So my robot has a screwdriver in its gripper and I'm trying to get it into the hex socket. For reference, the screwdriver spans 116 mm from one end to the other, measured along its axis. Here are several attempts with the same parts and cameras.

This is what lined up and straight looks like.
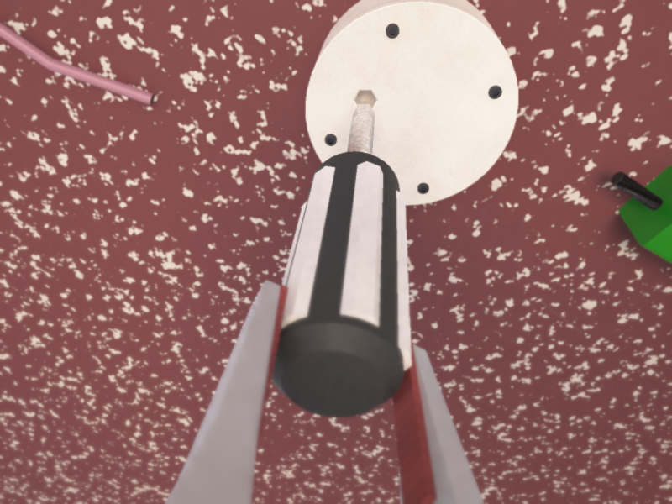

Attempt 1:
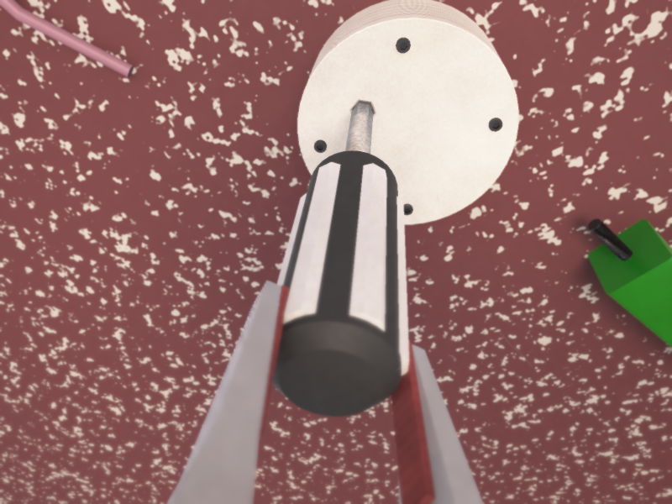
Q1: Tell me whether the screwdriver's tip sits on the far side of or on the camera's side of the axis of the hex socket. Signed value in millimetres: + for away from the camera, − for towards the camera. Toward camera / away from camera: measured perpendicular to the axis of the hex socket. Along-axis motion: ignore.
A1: -0.1
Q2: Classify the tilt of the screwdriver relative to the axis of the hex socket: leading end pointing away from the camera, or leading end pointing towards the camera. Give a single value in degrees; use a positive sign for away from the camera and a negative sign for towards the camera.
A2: 0
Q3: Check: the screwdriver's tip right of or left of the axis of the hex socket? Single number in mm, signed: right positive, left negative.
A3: -0.2
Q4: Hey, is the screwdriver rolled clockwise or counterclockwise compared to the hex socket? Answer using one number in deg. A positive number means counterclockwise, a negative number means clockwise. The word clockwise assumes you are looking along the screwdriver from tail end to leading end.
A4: 0
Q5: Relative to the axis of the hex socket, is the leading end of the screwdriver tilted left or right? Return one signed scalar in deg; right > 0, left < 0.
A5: 0
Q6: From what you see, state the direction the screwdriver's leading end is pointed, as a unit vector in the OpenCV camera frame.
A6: [0.09, -0.60, 0.79]

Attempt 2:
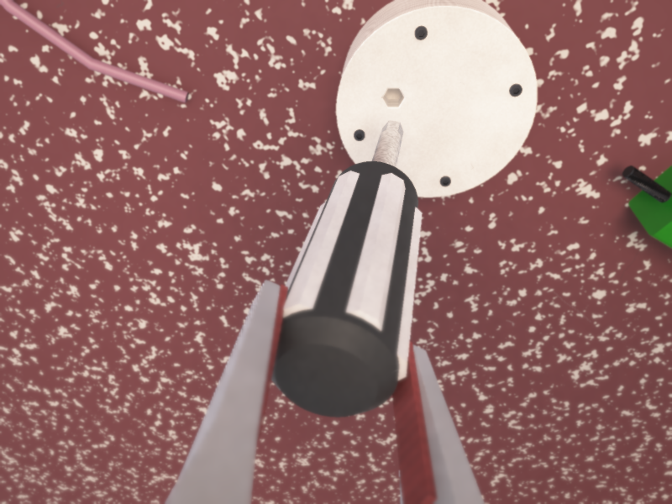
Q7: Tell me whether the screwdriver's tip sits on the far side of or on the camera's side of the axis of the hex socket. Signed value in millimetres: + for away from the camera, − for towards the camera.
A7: 1.7
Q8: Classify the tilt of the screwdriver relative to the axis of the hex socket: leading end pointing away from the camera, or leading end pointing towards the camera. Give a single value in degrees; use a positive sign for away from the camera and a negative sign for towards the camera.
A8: 3
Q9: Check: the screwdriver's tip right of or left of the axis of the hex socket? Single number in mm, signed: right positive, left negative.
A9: -0.2
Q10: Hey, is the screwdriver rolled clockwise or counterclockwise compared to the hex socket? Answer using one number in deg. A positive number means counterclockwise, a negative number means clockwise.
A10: -8
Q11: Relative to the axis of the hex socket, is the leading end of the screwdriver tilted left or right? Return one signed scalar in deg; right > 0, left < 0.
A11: 5
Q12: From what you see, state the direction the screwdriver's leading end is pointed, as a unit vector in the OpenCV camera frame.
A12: [0.19, -0.55, 0.81]

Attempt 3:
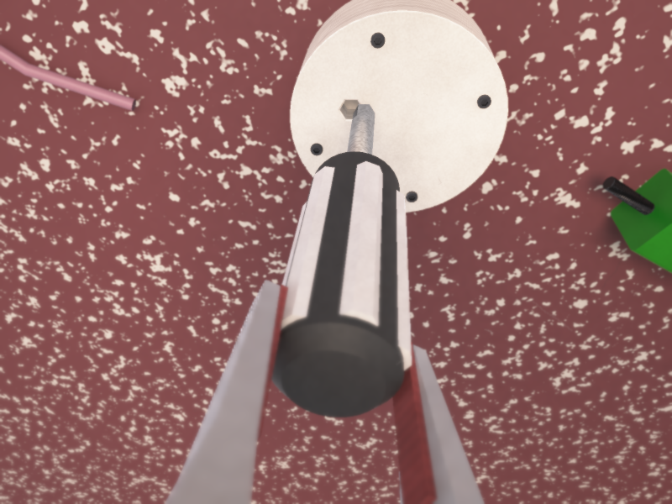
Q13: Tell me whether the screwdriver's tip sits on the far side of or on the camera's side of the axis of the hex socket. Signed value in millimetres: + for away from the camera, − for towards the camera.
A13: -1.4
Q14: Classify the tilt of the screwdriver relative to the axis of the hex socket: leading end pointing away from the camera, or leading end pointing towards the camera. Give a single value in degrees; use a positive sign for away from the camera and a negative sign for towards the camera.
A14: 3
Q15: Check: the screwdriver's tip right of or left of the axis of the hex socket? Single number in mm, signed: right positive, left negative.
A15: 4.5
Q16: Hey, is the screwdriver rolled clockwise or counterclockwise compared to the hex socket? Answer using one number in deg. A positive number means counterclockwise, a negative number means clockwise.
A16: 1
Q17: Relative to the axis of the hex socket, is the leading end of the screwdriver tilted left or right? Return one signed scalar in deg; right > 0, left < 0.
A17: 1
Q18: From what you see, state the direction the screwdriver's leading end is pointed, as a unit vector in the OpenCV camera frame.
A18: [0.09, -0.60, 0.79]

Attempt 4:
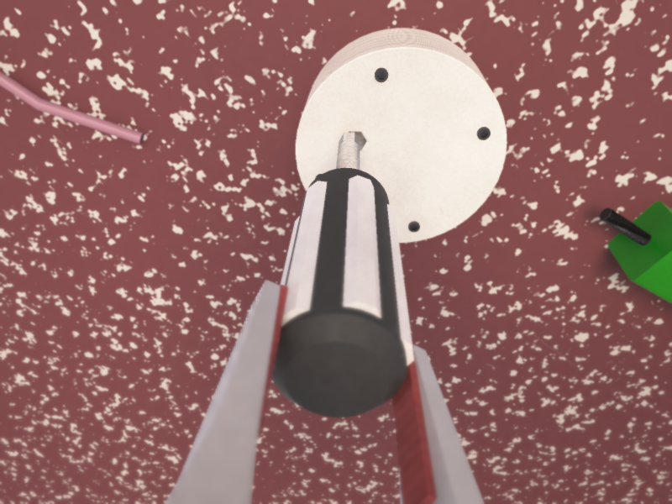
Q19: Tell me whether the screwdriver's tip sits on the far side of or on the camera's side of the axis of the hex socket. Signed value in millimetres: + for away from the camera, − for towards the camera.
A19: -1.6
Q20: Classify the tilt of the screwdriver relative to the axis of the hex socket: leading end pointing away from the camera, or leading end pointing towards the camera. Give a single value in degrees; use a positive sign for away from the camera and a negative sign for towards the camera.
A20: 3
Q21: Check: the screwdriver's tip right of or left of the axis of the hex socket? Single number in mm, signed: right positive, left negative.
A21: -2.2
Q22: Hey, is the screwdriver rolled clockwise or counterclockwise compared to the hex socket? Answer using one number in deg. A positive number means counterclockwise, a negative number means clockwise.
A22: 0
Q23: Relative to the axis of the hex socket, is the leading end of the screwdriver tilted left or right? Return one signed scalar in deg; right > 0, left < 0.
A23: -1
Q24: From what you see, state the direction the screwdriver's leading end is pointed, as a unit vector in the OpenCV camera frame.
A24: [0.04, -0.52, 0.85]
